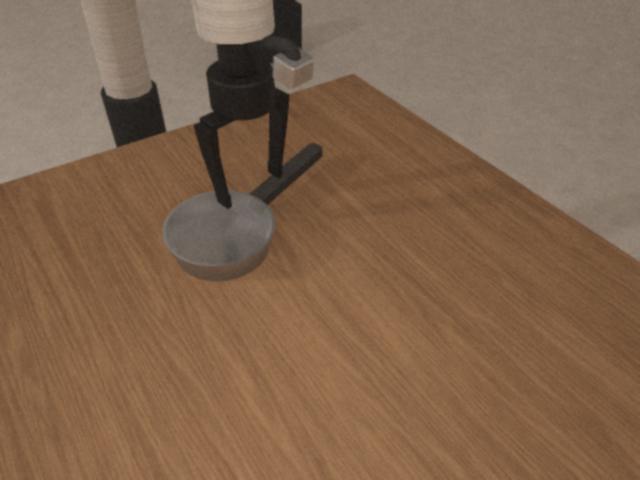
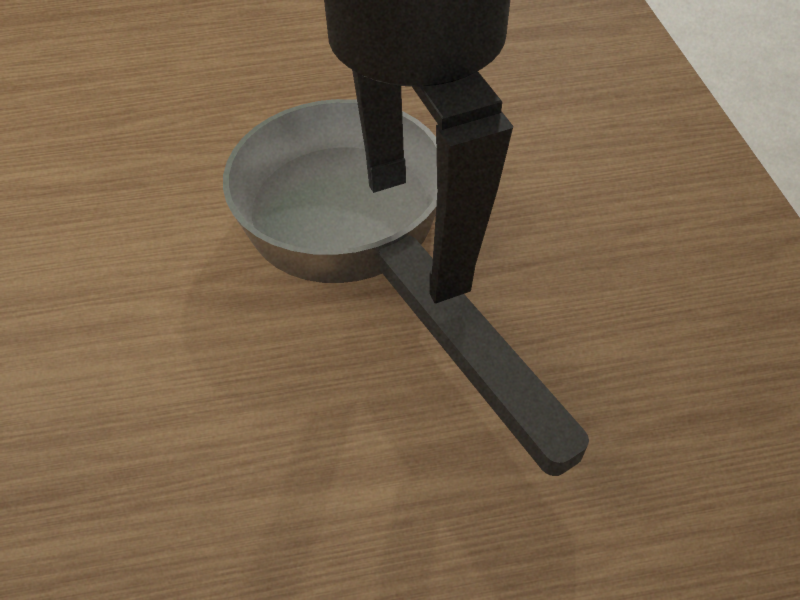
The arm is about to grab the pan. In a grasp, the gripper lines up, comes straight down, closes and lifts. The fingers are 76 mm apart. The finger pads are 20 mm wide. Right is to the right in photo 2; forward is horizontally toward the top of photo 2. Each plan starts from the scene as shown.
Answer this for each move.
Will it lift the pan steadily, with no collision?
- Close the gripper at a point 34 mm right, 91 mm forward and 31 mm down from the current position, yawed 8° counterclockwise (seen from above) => No
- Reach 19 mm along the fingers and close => No
